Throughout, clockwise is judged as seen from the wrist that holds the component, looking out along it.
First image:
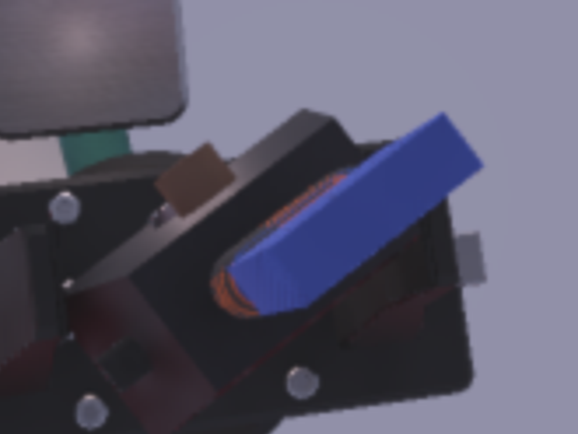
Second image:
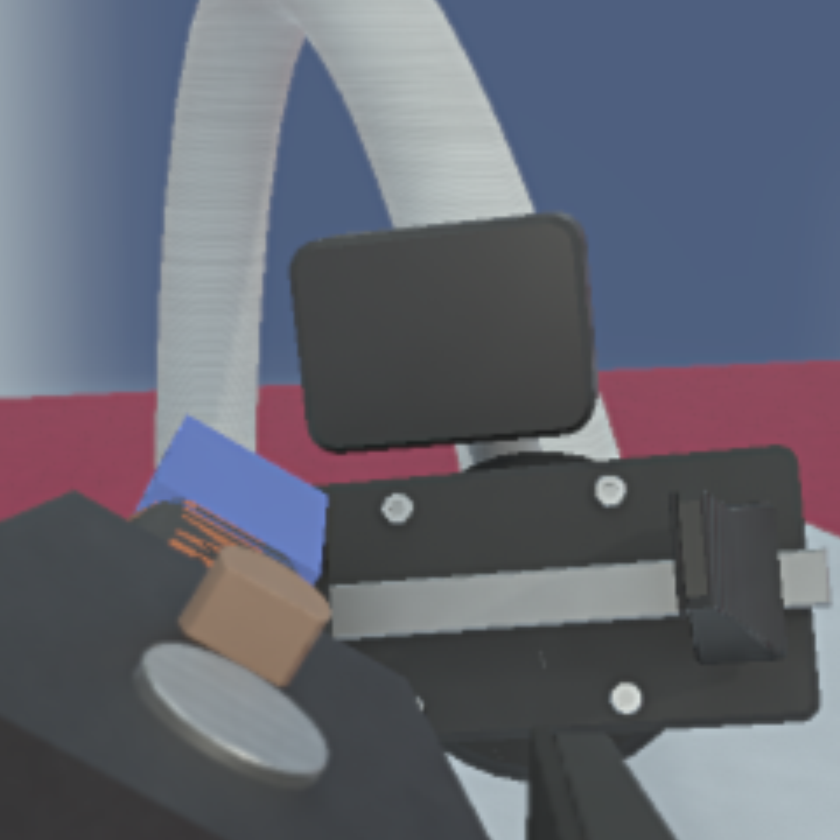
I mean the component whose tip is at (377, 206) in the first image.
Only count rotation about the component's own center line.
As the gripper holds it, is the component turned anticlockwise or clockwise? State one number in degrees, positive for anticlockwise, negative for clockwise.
-30
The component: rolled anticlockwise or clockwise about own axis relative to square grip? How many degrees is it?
30 deg clockwise
